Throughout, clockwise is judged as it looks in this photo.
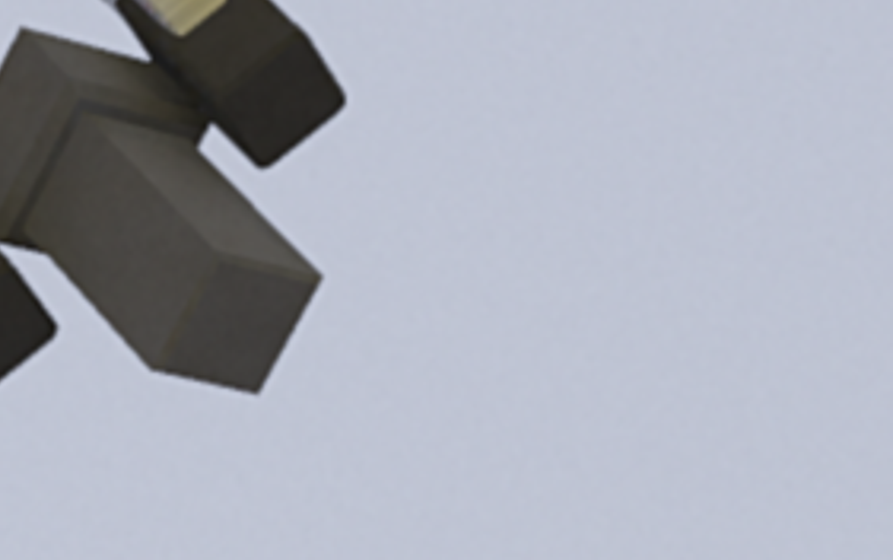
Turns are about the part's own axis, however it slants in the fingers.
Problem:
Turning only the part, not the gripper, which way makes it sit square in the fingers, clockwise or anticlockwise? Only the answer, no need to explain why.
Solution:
Clockwise

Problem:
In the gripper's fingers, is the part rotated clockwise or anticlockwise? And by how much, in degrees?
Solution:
Anticlockwise, 31°

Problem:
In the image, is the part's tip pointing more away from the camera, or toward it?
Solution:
Toward
